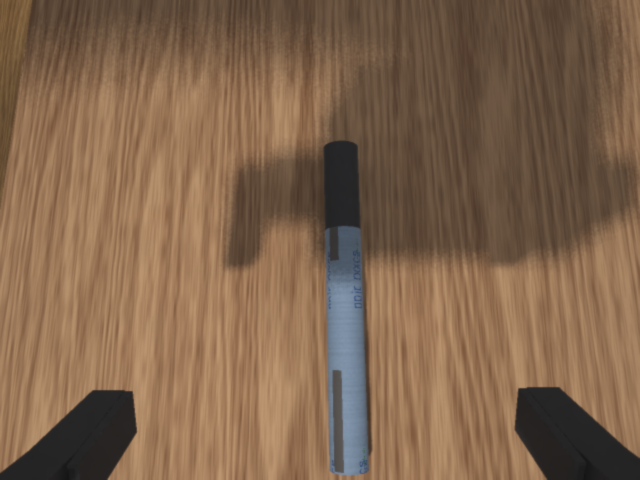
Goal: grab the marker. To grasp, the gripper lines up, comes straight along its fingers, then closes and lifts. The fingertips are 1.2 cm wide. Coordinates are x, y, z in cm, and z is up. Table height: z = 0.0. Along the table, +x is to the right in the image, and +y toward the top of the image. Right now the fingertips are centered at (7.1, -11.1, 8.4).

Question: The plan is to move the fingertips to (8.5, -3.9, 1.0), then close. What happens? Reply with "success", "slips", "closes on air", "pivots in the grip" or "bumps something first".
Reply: success

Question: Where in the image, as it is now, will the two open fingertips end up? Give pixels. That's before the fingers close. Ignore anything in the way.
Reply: (244, 220) and (466, 218)

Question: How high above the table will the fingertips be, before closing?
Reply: 1.0 cm

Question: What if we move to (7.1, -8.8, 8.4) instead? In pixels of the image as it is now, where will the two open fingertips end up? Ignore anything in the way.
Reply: (143, 320) and (507, 317)

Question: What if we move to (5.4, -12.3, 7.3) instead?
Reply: (85, 451) and (440, 449)

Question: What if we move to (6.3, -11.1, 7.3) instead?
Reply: (120, 405) and (469, 403)
